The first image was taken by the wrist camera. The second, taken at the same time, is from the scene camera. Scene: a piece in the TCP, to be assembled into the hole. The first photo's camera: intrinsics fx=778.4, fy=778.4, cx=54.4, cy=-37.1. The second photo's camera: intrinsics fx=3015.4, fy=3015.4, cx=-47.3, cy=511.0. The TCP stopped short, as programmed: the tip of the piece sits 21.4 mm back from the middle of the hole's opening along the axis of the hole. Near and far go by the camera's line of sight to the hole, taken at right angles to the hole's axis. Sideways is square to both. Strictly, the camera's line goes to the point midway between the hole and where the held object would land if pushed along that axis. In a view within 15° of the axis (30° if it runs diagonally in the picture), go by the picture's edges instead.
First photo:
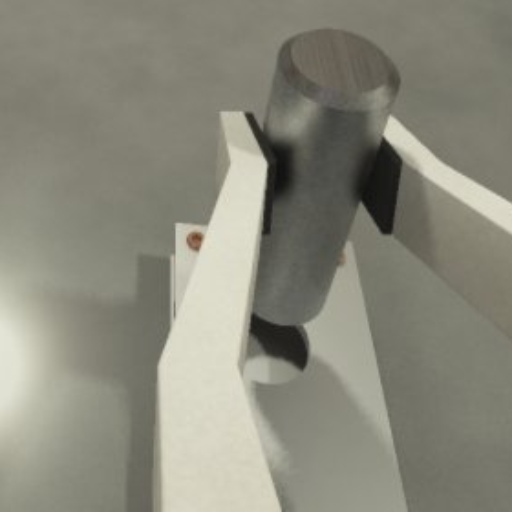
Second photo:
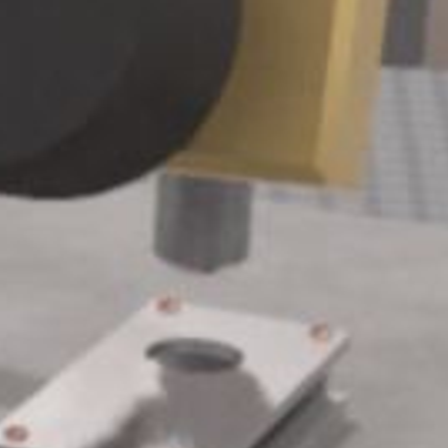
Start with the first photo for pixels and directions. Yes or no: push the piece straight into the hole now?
Yes. It's lined up and straight, so guide it straight in.
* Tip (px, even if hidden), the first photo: (277, 287)
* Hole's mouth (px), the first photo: (263, 338)
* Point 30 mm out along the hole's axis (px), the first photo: (283, 264)
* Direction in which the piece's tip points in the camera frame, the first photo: [0.01, 0.81, 0.58]
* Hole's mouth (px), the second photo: (194, 355)
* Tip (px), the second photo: (200, 260)
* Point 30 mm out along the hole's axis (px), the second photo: (202, 222)
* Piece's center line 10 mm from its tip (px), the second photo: (203, 216)
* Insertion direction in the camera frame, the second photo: [-0.02, 0.92, 0.40]
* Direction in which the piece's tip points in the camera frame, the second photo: [-0.02, 0.92, 0.40]
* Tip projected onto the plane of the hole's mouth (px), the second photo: (194, 355)
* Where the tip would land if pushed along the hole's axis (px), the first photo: (263, 338)
